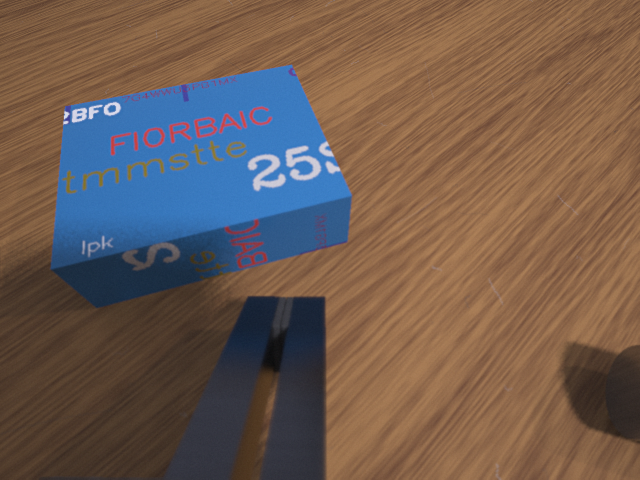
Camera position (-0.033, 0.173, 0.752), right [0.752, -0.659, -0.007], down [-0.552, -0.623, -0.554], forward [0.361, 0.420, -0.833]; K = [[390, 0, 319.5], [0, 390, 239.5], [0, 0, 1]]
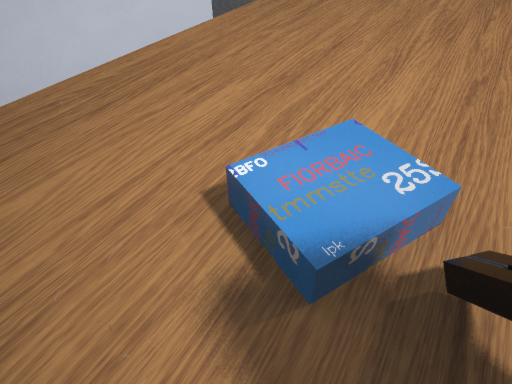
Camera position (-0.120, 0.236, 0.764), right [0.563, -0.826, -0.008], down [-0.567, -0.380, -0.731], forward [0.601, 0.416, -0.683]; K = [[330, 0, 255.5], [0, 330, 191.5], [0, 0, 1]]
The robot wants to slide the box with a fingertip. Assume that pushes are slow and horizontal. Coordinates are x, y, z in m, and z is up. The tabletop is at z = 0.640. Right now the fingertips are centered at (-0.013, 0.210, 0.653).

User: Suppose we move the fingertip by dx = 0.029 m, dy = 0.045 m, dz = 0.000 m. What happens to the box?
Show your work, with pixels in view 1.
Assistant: The push goes from (287, 317) to (270, 172).
In view 1, it goes mostly up.
The center of mass is at (204, 173).
The push's line passes right of the center of mass.
Pushing up, right of the center of mass, turns it counterclockwise.
Answer: It slides, and turns counterclockwise by about 20° (seen from above).
